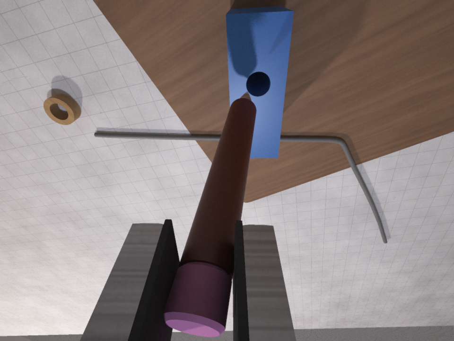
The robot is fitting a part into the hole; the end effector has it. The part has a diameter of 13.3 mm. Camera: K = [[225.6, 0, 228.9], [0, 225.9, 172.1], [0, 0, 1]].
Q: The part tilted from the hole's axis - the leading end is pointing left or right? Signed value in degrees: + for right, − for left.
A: 7
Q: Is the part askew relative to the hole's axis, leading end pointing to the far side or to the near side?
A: Near side
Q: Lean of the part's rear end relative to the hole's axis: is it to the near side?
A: No
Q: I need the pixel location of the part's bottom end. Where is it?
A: (247, 92)
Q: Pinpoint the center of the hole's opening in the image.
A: (258, 84)
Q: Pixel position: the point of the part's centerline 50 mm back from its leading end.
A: (235, 144)
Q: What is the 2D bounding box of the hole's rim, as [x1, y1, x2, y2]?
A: [246, 71, 270, 96]
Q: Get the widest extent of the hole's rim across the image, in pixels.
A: 25 px
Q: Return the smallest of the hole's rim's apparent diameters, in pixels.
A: 24 px
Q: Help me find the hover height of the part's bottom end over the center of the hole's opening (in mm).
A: 11.7 mm
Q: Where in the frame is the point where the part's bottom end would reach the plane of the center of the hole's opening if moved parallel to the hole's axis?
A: (247, 85)
